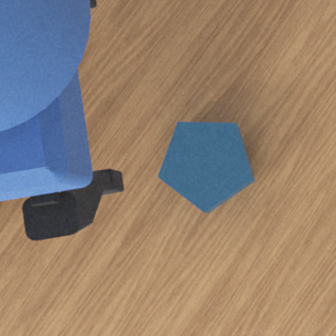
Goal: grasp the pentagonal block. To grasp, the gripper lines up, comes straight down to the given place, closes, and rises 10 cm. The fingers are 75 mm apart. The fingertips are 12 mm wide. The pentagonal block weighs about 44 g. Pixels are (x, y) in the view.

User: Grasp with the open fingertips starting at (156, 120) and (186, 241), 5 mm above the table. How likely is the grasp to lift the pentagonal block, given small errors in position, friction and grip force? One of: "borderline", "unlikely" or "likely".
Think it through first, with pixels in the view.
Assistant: Way in: clear.
The fingers overlap it by 20 mm from their tips.
They meet a corner or a slope.
That's too steep for friction to hold.
Answer: unlikely
